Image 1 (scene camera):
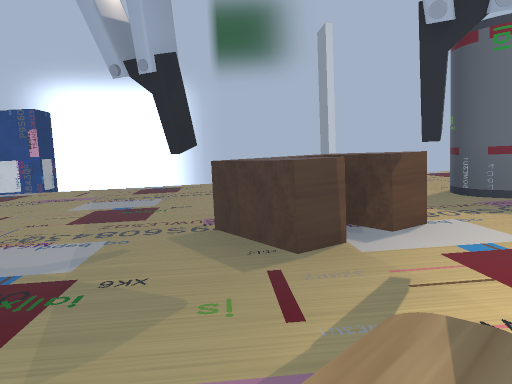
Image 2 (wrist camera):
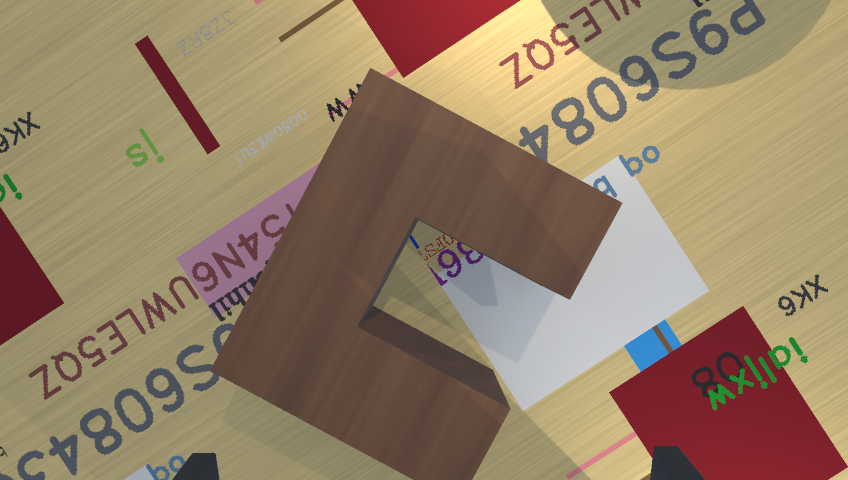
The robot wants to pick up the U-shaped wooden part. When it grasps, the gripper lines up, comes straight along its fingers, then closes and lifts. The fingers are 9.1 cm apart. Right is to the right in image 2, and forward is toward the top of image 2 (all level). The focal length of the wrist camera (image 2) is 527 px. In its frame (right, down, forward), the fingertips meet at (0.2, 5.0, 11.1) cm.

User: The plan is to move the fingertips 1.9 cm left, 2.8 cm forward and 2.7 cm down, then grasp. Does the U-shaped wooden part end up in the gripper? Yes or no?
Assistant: Yes

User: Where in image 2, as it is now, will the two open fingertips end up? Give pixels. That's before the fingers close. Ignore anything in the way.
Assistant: (185, 324) and (533, 318)
